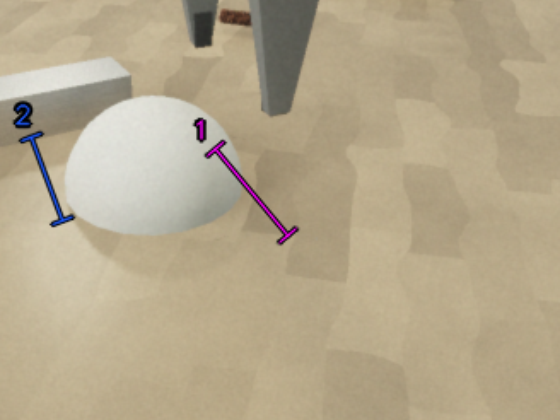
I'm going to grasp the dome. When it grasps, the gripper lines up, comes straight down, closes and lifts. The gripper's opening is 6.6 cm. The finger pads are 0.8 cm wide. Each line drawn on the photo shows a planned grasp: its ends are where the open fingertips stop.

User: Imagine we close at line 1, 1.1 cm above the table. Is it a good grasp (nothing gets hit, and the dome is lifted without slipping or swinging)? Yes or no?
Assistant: No
